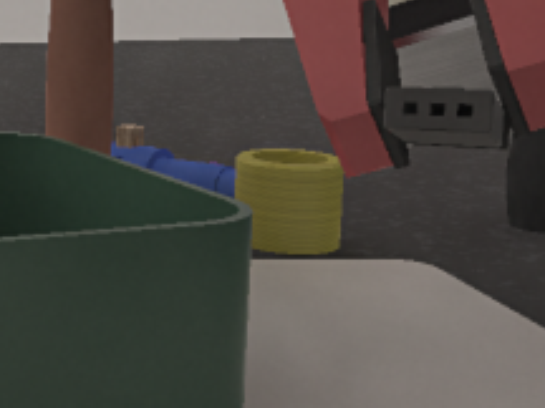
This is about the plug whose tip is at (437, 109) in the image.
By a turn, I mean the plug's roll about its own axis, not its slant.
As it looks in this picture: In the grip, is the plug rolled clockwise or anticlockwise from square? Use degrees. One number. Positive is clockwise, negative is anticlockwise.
20

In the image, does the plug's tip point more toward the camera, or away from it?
toward
